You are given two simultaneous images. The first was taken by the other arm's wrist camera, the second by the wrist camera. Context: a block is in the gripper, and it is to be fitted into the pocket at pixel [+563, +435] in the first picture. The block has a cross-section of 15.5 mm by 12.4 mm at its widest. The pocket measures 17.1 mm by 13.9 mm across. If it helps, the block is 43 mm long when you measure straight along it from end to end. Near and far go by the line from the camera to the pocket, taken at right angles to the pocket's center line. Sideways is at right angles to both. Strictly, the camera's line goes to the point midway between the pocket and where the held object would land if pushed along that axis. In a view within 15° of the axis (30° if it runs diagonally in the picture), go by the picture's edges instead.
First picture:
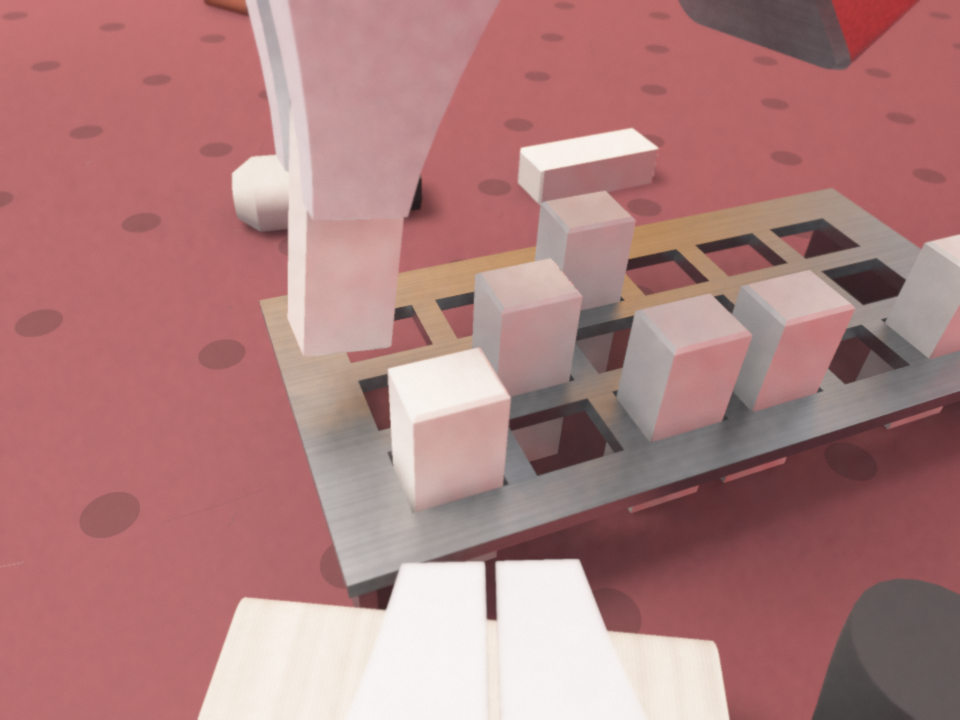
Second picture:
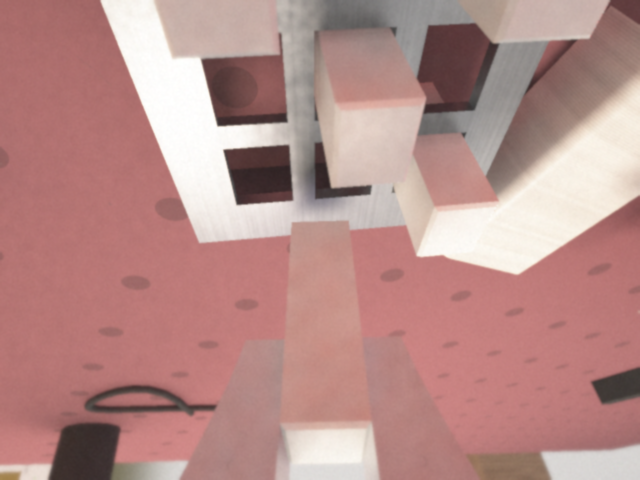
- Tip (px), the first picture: (338,335)
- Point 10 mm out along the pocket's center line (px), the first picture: (570,395)
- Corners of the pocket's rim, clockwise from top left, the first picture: (504,420), (587,398), (624,450), (537,476)
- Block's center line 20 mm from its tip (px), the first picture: (344,233)
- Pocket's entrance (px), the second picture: (453,72)
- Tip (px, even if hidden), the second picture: (320,244)
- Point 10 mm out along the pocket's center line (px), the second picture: (473,102)
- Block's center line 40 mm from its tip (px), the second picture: (325,424)
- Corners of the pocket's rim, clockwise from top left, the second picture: (428,25), (508,21), (474,110), (408,114)
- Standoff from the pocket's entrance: 12.0 mm
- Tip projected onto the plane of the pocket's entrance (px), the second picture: (315,206)
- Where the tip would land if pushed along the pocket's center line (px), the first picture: (344,384)

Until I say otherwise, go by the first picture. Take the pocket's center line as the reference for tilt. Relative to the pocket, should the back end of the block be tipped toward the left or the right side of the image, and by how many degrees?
Toward the left side, 6 degrees

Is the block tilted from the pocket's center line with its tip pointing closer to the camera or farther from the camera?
Closer

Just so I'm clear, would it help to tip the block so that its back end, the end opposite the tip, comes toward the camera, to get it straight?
Yes

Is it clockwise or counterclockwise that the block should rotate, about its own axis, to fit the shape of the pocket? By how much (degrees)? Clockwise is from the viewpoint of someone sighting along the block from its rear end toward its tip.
Clockwise, 1°

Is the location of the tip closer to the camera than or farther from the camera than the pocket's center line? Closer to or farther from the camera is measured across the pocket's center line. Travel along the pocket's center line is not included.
Farther

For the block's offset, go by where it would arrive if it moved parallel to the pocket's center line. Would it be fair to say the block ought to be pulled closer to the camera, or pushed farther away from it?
pulled
